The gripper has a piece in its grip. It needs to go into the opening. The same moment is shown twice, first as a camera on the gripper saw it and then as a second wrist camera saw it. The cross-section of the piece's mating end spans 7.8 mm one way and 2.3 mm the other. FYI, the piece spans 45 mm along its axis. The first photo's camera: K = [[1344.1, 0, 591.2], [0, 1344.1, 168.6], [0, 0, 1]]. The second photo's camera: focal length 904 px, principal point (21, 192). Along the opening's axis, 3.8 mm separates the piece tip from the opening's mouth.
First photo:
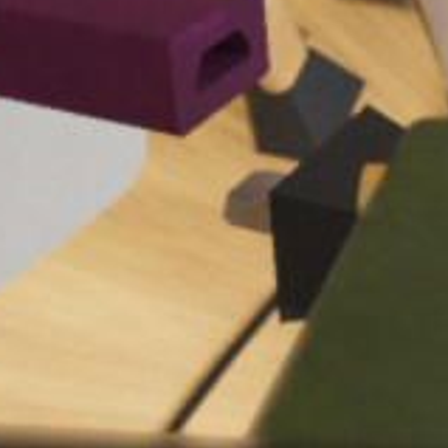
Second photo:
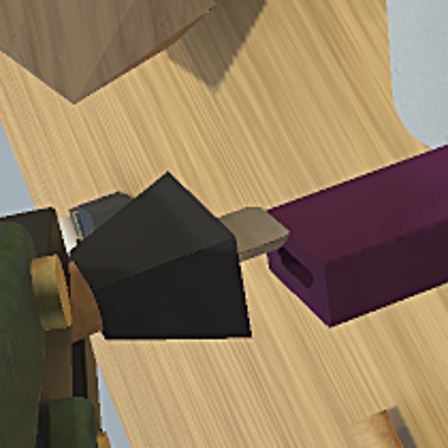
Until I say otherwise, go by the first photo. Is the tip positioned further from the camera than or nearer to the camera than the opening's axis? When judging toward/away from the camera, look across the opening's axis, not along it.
further

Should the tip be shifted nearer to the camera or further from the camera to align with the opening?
nearer

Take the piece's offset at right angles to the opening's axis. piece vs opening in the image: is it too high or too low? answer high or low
low

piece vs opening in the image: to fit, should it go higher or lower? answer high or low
high
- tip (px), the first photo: (241, 190)
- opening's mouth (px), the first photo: (223, 57)
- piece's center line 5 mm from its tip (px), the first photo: (293, 202)
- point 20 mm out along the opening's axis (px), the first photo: (434, 100)
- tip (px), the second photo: (275, 226)
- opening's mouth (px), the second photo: (294, 267)
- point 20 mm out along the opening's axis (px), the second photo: (139, 325)
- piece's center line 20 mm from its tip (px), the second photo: (105, 288)
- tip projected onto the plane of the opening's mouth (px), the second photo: (307, 214)
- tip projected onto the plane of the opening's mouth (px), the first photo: (202, 182)
